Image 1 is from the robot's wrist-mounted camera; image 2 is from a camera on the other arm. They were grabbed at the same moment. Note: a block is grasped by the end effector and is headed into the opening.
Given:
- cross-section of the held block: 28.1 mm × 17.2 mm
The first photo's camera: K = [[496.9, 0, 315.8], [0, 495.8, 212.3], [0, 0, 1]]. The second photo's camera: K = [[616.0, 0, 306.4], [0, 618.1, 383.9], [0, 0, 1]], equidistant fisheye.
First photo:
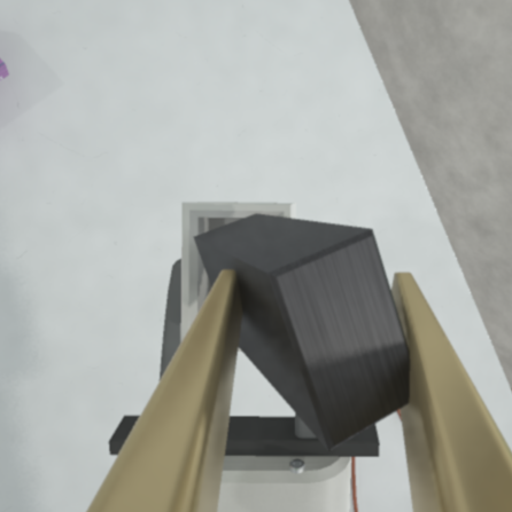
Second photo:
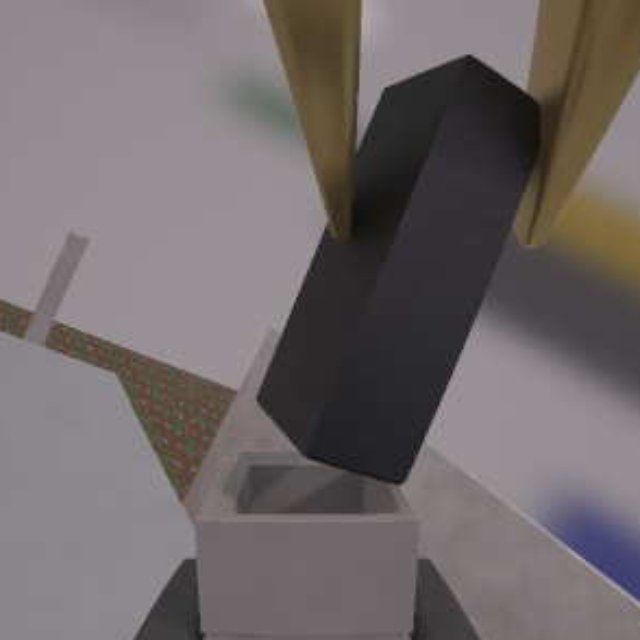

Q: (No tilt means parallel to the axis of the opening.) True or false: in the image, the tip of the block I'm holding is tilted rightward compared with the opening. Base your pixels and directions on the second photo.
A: False
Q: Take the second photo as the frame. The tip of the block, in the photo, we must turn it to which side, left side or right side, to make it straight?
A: right
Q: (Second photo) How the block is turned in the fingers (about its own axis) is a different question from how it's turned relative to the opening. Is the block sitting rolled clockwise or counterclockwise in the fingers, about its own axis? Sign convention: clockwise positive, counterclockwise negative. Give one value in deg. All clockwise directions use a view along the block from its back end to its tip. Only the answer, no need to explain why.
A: -20
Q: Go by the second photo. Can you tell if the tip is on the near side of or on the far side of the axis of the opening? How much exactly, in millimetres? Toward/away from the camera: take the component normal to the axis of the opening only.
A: 1.7 mm to the far side
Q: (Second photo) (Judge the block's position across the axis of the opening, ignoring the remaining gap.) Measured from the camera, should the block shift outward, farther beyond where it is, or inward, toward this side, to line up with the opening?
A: Inward
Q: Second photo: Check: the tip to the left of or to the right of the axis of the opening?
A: right
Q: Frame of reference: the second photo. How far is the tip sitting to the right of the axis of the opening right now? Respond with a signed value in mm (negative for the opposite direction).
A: 2.4
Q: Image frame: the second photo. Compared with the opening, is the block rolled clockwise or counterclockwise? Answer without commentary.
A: counterclockwise
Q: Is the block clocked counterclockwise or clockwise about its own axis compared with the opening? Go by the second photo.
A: counterclockwise
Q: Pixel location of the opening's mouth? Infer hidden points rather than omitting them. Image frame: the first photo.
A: (236, 277)
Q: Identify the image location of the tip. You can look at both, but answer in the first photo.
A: (242, 274)
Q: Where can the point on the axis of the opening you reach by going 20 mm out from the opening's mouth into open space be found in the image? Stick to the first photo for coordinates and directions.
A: (223, 291)
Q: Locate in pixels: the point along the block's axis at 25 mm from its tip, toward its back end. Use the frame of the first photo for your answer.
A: (272, 292)
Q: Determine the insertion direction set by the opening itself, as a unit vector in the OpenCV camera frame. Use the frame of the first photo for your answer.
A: [-0.01, -0.03, 1.00]
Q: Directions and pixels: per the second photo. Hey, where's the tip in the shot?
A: (321, 442)
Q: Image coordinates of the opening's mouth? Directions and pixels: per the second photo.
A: (306, 477)
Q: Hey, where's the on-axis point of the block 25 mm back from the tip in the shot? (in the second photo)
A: (381, 299)
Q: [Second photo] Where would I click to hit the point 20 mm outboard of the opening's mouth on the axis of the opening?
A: (306, 354)
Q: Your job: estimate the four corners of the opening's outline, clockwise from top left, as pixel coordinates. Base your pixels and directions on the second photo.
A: (249, 454), (364, 454), (385, 508), (228, 508)
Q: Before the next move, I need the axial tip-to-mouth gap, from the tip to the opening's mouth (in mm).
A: 5.5
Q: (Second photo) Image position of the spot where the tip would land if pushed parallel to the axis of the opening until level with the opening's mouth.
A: (321, 475)
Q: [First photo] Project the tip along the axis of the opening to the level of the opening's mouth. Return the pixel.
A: (245, 271)
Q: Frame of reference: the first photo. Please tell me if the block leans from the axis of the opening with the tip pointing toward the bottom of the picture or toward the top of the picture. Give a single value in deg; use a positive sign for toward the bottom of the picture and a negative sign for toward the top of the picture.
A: -1
